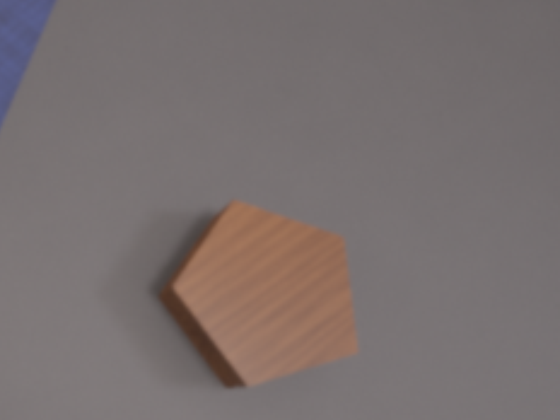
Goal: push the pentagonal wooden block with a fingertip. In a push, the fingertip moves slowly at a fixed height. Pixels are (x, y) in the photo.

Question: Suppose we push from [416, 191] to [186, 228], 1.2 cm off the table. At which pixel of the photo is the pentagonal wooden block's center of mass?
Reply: [258, 295]

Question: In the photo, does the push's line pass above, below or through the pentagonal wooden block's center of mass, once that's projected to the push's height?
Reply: Above it

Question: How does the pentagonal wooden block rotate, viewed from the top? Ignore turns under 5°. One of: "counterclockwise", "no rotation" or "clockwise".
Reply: counterclockwise
